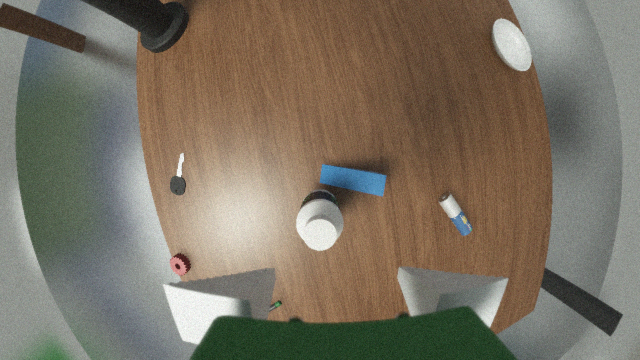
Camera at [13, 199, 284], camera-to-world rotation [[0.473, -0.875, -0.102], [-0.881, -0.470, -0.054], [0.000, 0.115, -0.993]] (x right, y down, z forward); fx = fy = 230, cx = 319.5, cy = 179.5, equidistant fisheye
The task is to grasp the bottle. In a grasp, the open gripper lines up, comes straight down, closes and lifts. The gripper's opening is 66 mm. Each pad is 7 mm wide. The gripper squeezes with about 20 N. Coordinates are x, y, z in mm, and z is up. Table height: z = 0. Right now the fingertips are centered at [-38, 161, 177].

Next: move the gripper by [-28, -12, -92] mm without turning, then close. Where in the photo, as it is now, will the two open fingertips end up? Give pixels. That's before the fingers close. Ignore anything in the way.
[292, 254] and [362, 254]

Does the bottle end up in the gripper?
No
